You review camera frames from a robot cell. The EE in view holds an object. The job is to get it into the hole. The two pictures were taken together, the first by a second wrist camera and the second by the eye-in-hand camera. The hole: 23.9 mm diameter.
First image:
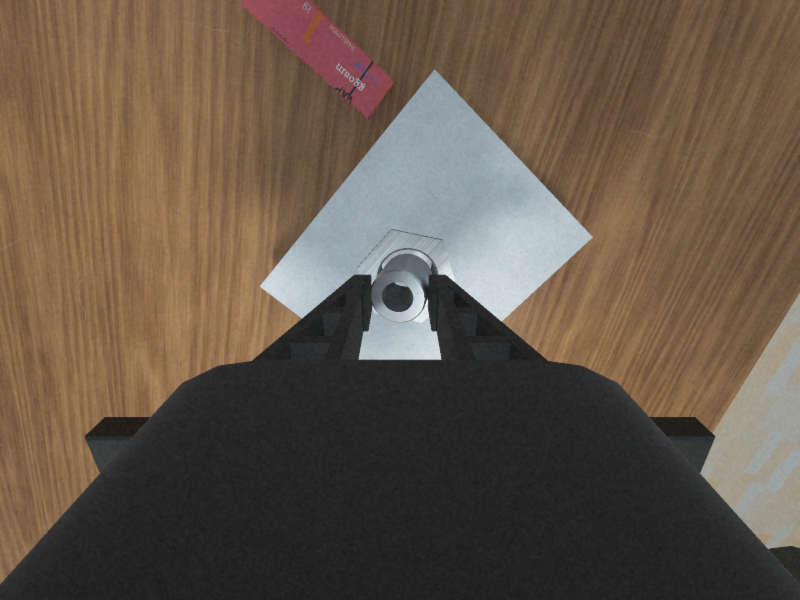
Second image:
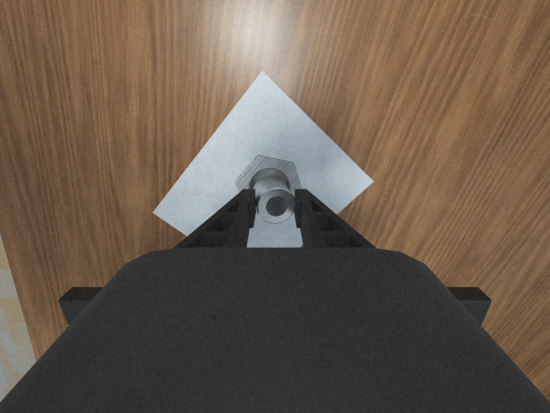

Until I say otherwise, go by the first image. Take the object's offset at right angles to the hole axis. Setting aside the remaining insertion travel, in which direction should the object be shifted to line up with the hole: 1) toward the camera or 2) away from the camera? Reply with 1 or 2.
2
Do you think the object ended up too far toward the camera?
Yes
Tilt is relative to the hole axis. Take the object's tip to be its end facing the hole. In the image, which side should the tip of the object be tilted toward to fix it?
Left
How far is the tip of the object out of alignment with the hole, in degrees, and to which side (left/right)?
11 degrees, right
